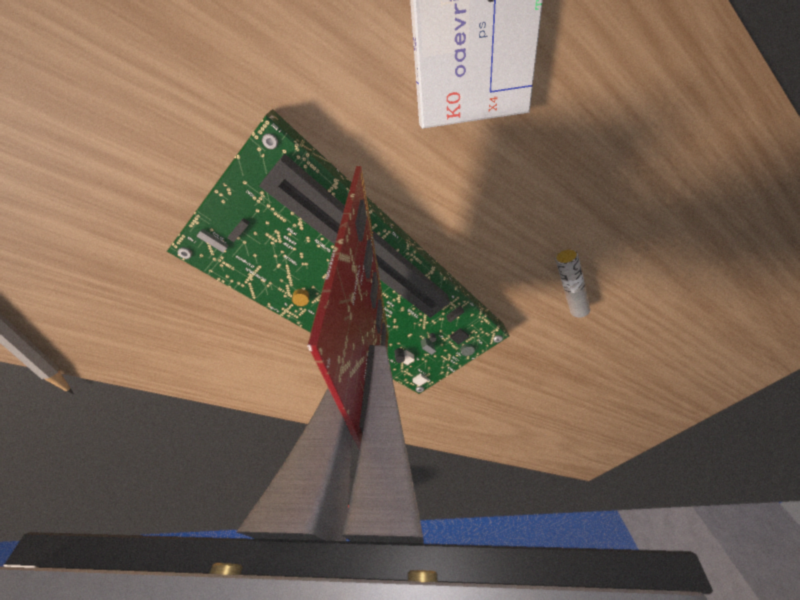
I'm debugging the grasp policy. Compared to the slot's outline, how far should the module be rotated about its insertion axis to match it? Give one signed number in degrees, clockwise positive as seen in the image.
-39°
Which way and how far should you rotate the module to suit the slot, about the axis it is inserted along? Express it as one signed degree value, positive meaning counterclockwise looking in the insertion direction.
+39°
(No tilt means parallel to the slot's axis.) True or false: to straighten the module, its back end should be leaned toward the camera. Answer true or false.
true
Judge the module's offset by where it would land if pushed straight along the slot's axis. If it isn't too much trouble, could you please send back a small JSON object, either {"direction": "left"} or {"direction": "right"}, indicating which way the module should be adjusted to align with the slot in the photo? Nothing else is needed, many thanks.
{"direction": "left"}
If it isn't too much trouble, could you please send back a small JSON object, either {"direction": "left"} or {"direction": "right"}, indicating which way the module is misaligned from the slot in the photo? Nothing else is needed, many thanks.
{"direction": "right"}
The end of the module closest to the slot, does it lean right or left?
It leans right.
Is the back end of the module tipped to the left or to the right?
left
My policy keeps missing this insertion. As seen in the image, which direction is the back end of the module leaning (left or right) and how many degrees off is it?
Left, 8 degrees
